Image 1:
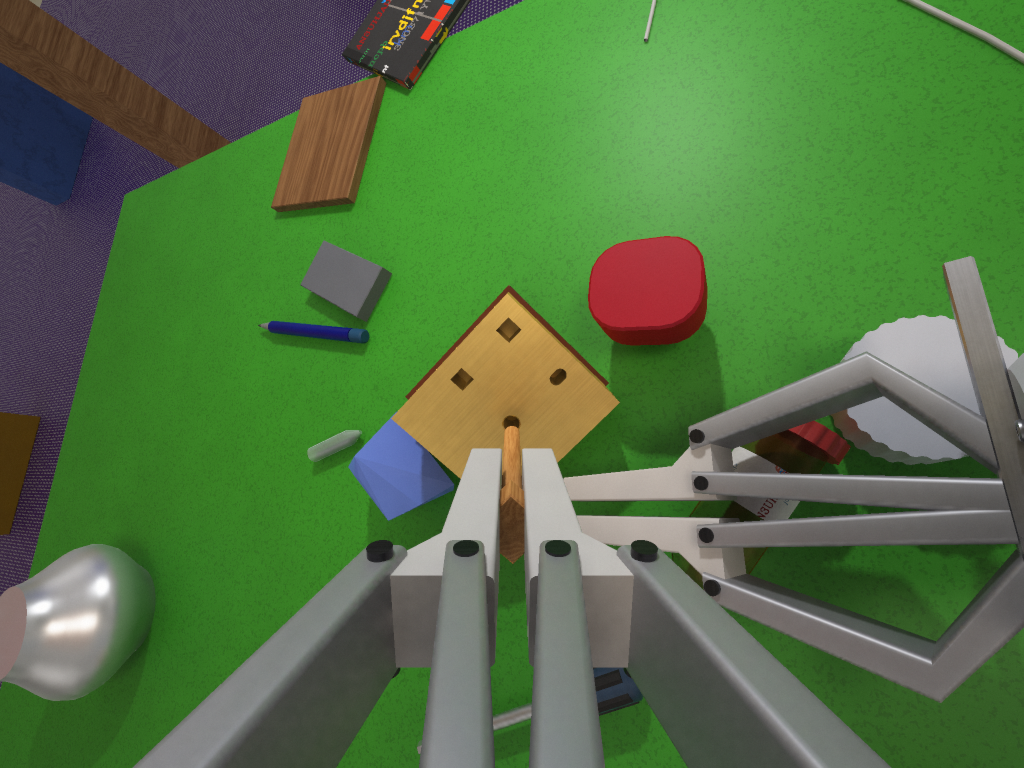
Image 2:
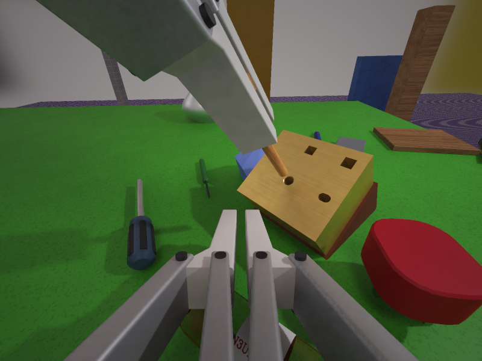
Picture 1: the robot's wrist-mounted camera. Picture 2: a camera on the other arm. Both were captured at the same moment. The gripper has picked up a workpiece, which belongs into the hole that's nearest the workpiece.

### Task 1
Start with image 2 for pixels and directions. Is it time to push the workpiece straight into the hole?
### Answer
Yes. It's lined up and straight, so guide it straight in.
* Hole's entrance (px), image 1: (511, 424)
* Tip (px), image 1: (511, 433)
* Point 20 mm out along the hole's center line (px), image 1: (510, 440)
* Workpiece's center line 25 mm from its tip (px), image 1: (511, 456)
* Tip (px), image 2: (283, 172)
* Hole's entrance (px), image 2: (288, 180)
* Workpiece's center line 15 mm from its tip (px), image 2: (275, 160)
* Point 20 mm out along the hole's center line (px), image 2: (279, 165)
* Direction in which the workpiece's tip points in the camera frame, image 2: [0.47, 0.48, 0.74]
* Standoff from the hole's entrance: 11.1 mm
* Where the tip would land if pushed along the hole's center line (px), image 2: (288, 180)
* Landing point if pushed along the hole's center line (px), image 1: (512, 424)

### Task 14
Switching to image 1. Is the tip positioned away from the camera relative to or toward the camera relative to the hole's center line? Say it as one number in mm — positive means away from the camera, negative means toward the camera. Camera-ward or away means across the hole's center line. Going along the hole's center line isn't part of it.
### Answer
0.2
